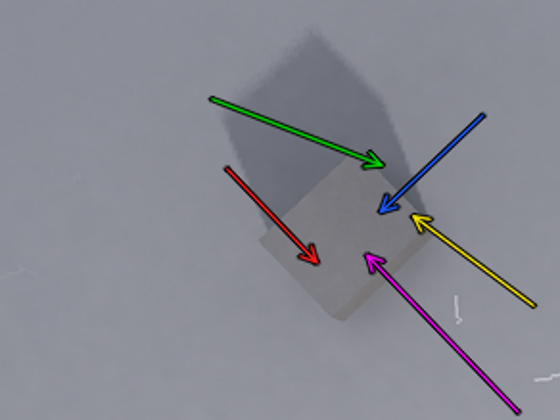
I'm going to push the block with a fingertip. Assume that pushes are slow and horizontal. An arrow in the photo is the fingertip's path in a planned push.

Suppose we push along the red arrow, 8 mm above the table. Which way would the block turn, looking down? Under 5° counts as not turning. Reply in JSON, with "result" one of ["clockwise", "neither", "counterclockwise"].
{"result": "counterclockwise"}
